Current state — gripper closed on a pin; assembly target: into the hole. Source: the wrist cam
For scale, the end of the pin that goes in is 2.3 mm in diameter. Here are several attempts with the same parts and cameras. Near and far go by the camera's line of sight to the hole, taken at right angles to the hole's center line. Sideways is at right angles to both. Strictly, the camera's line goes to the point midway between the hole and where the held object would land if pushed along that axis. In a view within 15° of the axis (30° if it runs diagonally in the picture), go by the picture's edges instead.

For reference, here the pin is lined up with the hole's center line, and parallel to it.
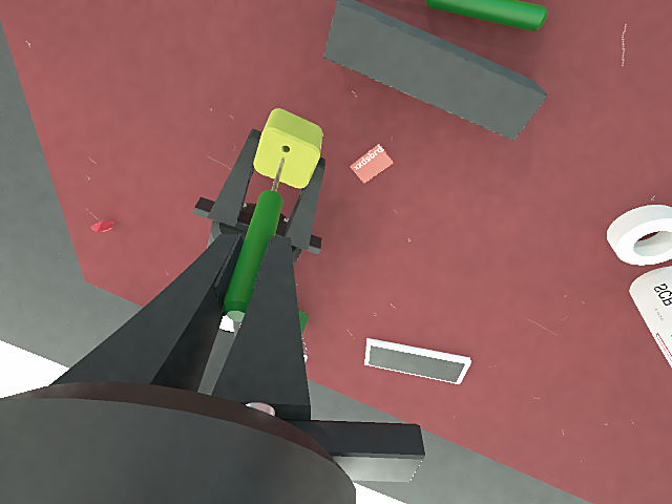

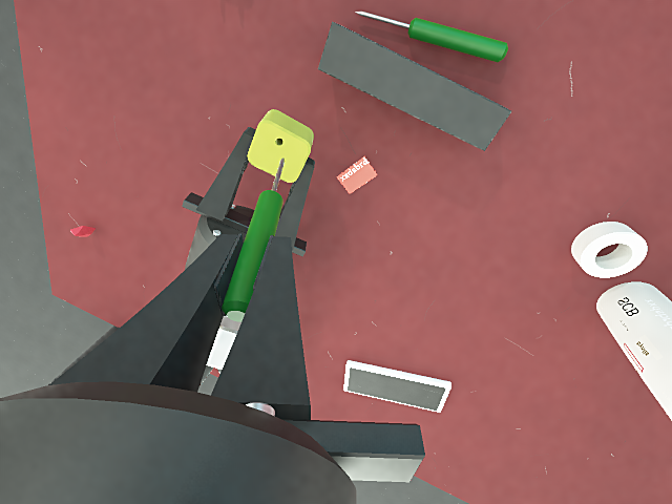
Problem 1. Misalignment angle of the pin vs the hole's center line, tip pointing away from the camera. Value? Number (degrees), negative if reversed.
-7.7
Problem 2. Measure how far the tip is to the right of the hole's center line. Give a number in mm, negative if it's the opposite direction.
5.2
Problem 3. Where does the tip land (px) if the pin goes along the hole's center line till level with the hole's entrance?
(289, 142)

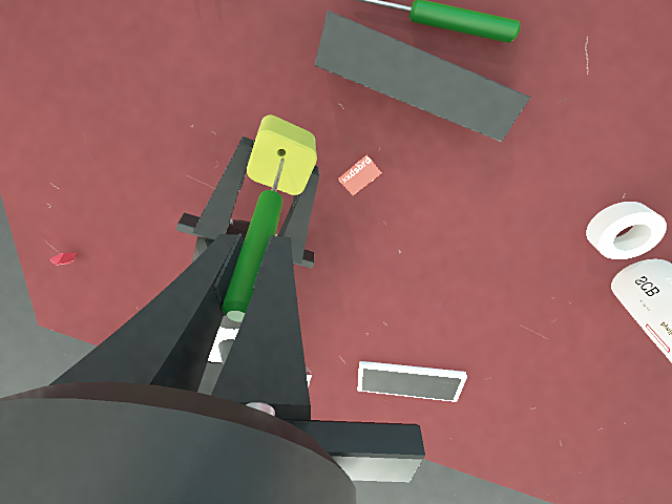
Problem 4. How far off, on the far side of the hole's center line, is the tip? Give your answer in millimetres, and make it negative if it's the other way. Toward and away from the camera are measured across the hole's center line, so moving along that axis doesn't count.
1.5
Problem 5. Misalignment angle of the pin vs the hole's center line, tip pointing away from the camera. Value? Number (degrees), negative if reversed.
-7.3
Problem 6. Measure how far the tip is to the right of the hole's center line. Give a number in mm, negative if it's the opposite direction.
1.2
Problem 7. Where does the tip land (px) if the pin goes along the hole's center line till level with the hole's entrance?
(283, 156)

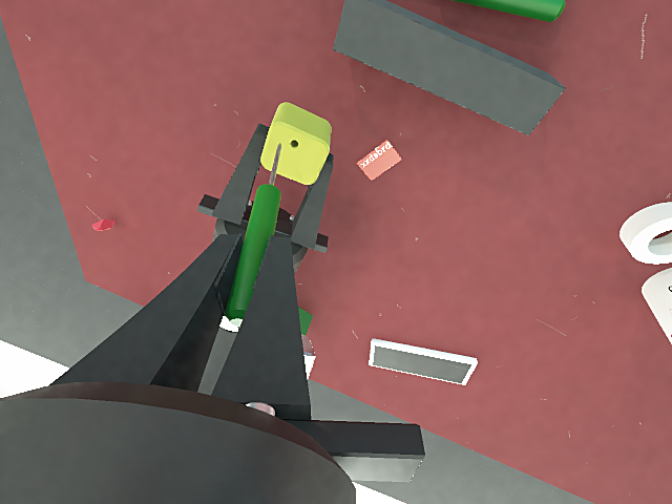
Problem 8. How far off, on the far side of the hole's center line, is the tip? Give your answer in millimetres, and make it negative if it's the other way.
-1.6
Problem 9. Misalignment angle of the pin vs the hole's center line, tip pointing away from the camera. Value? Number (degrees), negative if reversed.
-6.6
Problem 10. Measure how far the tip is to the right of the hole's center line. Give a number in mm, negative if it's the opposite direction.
-6.5
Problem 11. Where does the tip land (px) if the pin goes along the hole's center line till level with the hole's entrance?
(282, 136)

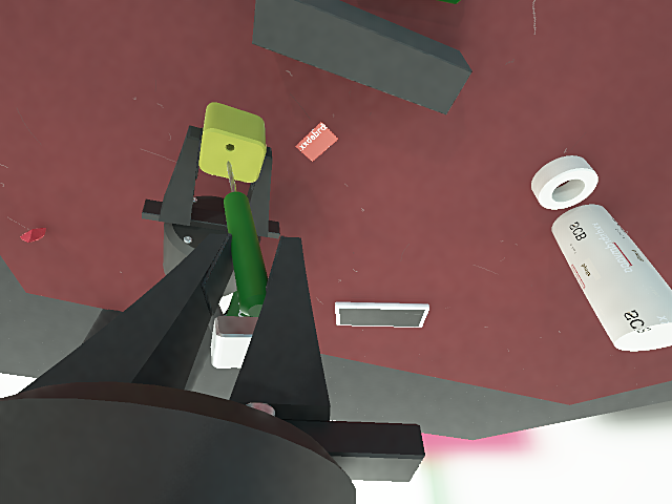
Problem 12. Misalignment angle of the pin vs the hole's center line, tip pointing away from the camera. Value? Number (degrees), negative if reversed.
10.5
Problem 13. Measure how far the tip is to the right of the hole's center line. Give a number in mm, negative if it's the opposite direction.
-0.8
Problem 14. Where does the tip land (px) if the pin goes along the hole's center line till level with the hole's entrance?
(228, 148)
